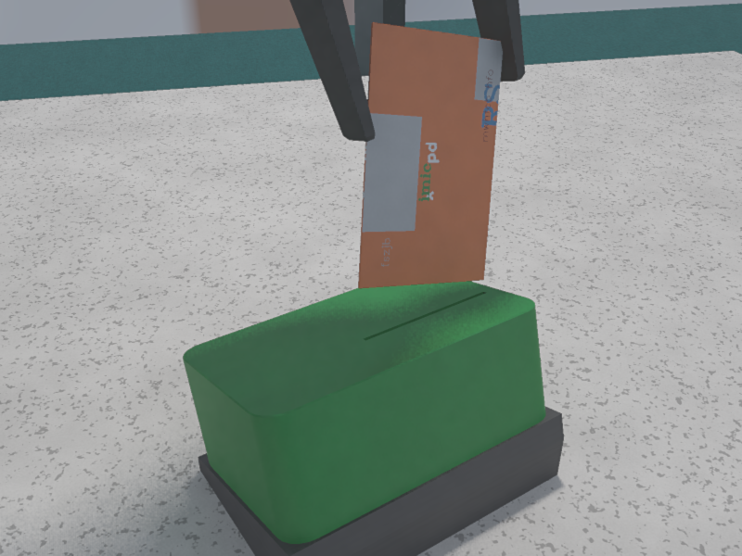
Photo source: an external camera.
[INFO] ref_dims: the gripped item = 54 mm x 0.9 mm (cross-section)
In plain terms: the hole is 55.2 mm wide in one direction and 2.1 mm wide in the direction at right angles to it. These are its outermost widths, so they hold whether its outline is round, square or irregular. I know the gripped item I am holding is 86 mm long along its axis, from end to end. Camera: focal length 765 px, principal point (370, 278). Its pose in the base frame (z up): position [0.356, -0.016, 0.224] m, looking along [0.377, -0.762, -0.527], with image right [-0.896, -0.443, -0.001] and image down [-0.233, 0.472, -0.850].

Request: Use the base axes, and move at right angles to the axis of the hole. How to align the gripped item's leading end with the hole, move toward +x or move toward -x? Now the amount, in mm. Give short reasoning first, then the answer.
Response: Move to the right ≈ -0.4 mm, along [-0.88, -0.45, 0.15]
Move further from the camera ≈ 4.5 mm, along [0.41, -0.88, -0.23]
x: -0.4 × -0.88 + 4.5 × 0.41 = 2.2 mm
Answer: 2.2 mm +x
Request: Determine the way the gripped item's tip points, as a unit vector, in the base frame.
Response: [-0.11, 0.35, -0.93]
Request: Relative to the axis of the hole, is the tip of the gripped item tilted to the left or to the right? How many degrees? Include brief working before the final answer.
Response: Tip at (424, 284)
50 mm back along its center line: (433, 141)
If it were straight, that would be at (404, 144)
The difference has a component of 30.1 px to the right
At about 2.96 px/mm, that's 30.1 / 2.96 = 10.2 mm
Its tail end leans asin(10.2 / 50) = 12° that way, so its tip points to the left
Answer: 12 degrees left
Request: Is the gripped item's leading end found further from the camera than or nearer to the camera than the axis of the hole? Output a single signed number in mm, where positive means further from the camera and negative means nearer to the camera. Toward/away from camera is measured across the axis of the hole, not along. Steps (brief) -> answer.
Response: Tip at (424, 284), hole at (427, 314)
Gap along the axis ≈ 13.5 mm
Pushed straight in, it lands at (429, 319)
Its miss has a component of 4.5 px nearer to the camera
Scale that way ≈ 1.01 px/mm
Offset = 4.5 / 1.01 = 4.5 mm
Answer: -4.5
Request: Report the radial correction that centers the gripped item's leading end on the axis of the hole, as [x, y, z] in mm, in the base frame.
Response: [2.2, -3.8, -1.1]
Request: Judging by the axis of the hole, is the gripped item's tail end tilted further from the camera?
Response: yes
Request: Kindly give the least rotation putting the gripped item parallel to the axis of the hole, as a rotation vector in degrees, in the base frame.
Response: [-12, 7, 4]
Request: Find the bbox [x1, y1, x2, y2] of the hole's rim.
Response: [363, 291, 486, 340]
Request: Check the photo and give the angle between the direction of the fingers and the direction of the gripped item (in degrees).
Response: 22
